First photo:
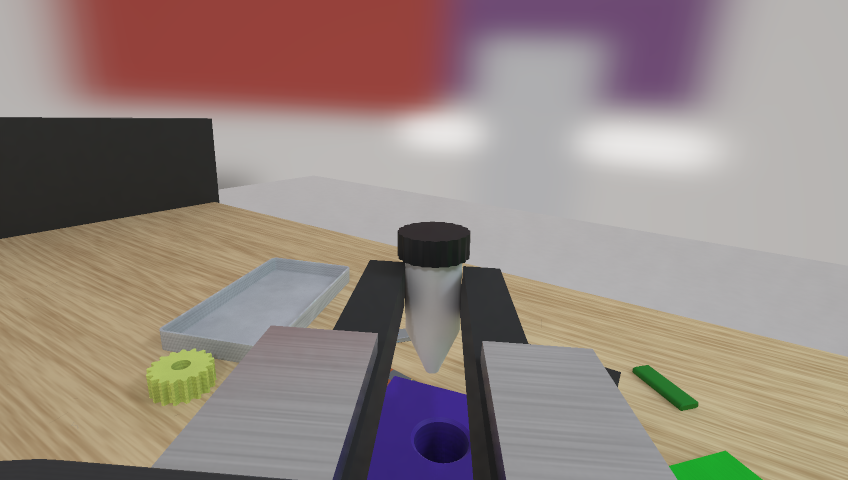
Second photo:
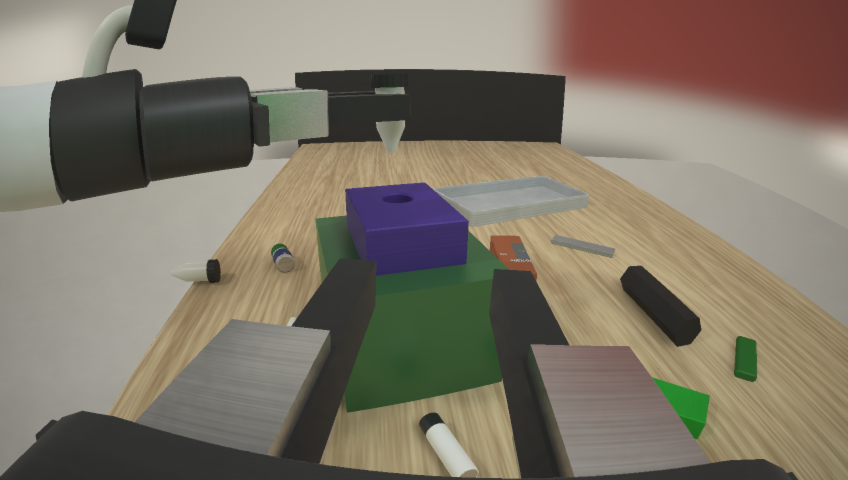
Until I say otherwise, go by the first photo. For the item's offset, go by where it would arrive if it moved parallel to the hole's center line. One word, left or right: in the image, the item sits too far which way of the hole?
left
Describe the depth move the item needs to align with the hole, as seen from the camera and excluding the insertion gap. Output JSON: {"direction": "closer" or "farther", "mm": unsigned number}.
{"direction": "farther", "mm": 1.6}
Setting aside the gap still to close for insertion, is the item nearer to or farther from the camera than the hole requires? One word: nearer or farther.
nearer
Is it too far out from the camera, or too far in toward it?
Too far in toward the camera, 1.6 mm.
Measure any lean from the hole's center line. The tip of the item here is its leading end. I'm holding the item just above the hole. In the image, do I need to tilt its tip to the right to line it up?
No
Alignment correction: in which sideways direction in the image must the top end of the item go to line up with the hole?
Right
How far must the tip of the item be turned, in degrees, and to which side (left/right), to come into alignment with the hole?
3 degrees, left
